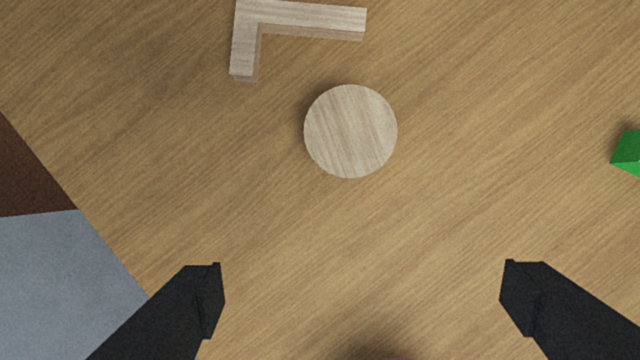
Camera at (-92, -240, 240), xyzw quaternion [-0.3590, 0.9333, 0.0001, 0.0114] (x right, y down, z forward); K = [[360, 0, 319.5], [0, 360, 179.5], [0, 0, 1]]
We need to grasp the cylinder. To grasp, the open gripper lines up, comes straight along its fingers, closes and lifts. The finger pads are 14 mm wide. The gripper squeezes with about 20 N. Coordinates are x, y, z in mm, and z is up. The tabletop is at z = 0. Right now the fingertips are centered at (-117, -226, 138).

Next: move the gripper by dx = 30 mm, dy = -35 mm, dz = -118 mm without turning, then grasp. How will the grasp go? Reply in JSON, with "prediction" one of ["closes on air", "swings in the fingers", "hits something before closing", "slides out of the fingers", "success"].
{"prediction": "success"}

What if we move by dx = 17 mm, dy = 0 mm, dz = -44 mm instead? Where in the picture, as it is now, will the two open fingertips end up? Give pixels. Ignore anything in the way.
(224, 224) and (416, 221)

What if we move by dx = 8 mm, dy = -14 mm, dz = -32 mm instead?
(256, 217) and (468, 214)

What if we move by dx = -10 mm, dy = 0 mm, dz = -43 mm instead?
(273, 270) and (468, 268)

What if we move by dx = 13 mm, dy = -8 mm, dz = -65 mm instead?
(253, 212) and (422, 209)

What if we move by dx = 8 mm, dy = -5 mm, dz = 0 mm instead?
(216, 249) and (493, 246)

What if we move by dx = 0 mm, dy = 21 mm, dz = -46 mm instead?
(222, 288) and (411, 287)

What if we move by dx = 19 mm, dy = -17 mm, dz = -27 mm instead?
(237, 190) and (456, 187)
